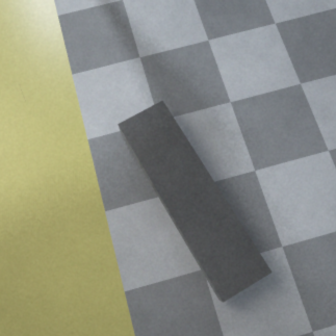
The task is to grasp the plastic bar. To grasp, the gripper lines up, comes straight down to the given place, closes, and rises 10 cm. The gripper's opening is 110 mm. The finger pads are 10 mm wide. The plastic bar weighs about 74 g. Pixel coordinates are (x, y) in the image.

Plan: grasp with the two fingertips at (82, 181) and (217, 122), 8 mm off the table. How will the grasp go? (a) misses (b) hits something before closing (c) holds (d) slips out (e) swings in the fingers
c
